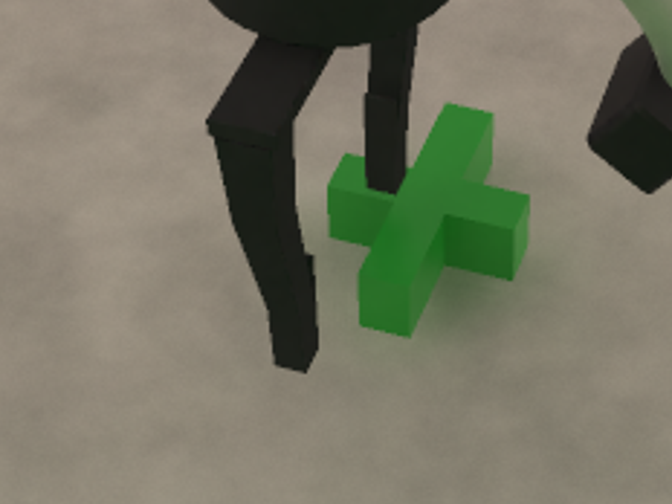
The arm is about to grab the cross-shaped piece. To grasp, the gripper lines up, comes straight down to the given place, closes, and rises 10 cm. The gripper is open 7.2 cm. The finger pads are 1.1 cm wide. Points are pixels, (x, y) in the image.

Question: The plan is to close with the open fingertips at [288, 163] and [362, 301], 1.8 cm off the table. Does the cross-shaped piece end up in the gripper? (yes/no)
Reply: no
